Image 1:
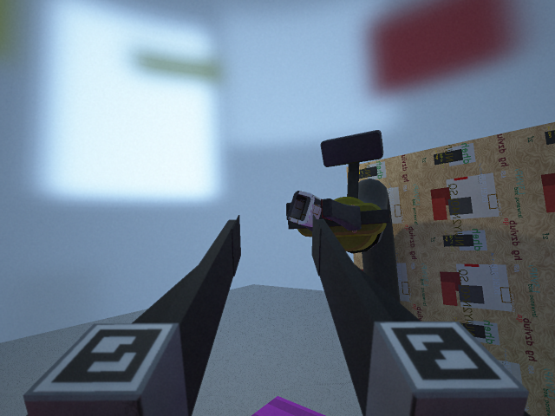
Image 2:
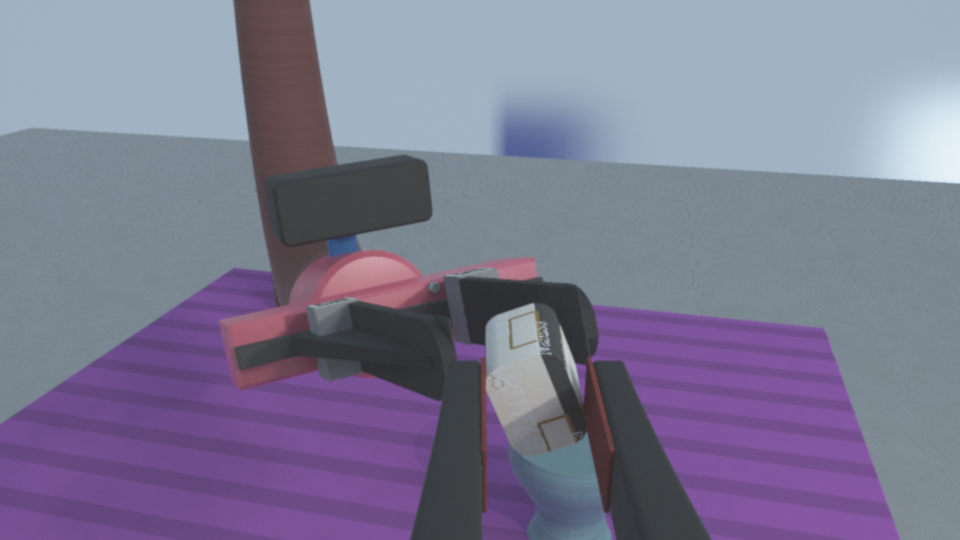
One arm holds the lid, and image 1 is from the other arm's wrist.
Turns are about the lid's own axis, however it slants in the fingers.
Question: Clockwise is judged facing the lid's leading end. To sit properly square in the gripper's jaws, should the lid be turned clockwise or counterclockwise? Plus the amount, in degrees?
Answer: 21 deg counterclockwise
